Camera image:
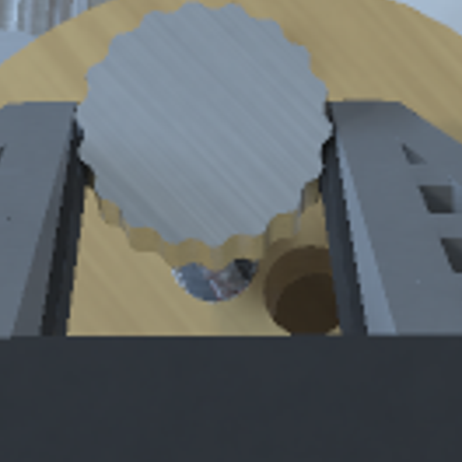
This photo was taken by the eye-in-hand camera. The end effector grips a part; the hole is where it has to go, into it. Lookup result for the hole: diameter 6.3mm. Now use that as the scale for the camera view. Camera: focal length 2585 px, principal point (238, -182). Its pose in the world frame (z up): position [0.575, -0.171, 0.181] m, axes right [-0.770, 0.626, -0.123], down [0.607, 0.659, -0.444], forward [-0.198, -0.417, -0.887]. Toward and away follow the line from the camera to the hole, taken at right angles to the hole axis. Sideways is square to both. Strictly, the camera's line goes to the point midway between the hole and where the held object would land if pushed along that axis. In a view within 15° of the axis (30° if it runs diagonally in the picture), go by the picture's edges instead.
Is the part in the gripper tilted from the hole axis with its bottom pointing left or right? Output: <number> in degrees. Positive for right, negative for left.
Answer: -5

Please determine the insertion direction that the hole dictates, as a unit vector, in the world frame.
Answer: [0.00, 0.00, -1.00]

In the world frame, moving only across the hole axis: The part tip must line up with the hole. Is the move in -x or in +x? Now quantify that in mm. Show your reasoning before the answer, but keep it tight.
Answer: Move right ≈ 5.2 mm, along [-0.95, 0.31, 0.00]
Move away from the camera ≈ -3.5 mm, along [-0.31, -0.95, 0.00]
x: 5.2 × -0.95 + -3.5 × -0.31 = -3.9 mm
=> -x, 3.9 mm

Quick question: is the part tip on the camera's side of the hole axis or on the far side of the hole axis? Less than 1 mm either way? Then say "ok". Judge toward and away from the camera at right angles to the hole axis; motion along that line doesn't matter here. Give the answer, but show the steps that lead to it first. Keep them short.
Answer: Bottom at (214, 260), hole at (309, 290)
Gap along the axis ≈ 2.9 mm
Pushed straight in, it lands at (220, 273)
Its miss has a component of 50.2 px away from the camera
Scale that way ≈ 14.34 px/mm
Offset = 50.2 / 14.34 = 3.5 mm
=> far side

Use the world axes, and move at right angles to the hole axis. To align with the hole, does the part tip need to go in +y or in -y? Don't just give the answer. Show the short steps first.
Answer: Move right ≈ 5.2 mm, along [-0.95, 0.31, 0.00]
Move away from the camera ≈ -3.5 mm, along [-0.31, -0.95, 0.00]
y: 5.2 × 0.31 + -3.5 × -0.95 = 4.9 mm
=> +y

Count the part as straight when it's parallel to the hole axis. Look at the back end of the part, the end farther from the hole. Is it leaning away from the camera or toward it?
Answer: Toward it

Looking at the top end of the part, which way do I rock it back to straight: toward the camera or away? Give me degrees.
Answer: Away from the camera, 4°

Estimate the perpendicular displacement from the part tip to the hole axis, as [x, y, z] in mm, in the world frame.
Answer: [-3.8, 4.9, 0.0]

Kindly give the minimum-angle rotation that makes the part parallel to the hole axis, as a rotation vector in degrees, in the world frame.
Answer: [6, 4, 0]

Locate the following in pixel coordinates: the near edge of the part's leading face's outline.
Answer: (230, 300)

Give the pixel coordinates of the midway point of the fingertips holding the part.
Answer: (203, 135)

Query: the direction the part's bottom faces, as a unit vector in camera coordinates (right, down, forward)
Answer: [0.01, 0.42, 0.91]

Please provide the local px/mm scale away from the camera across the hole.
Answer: 14.5

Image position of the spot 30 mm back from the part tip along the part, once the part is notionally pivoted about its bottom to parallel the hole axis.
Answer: (145, 105)
